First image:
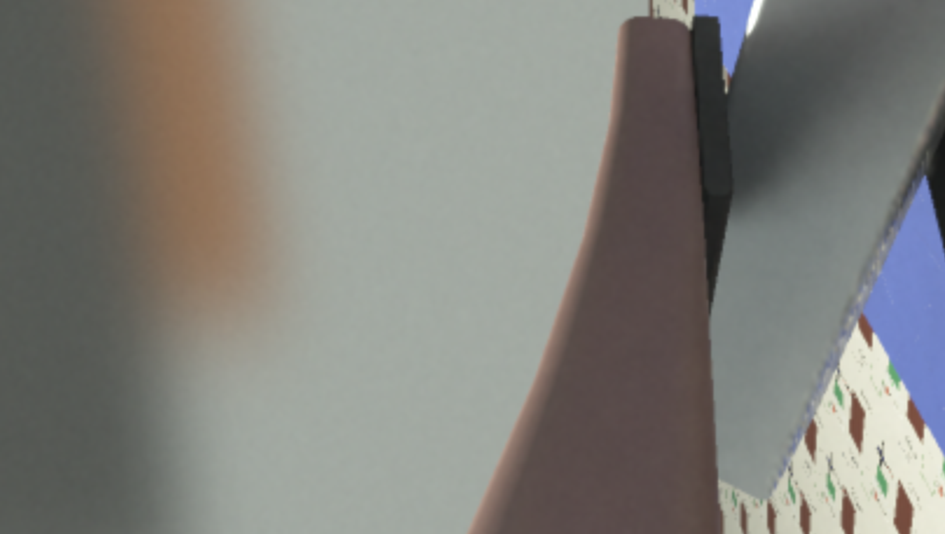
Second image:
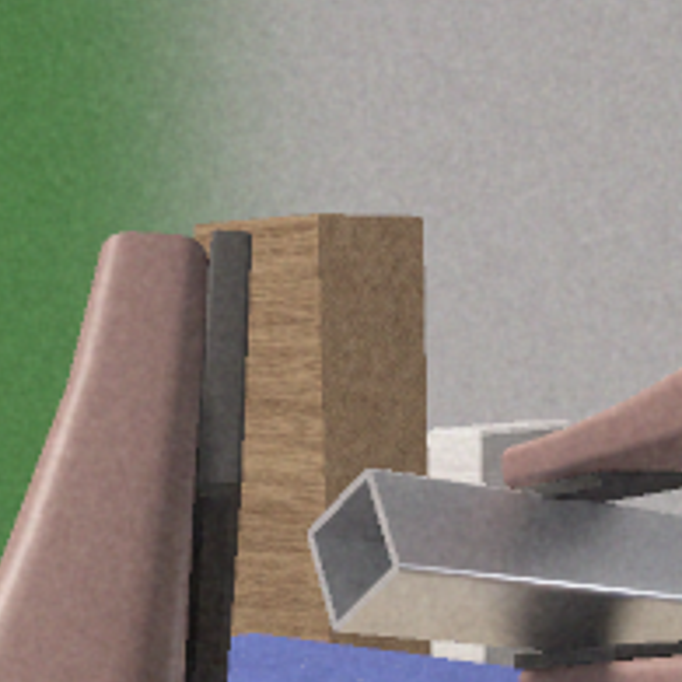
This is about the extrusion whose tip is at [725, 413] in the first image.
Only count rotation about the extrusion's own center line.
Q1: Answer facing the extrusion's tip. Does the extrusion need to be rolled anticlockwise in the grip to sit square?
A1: no

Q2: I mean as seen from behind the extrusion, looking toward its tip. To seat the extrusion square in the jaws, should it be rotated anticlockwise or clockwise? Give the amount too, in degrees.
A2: 26° anticlockwise

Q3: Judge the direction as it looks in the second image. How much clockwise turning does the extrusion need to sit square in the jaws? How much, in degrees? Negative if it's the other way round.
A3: 26
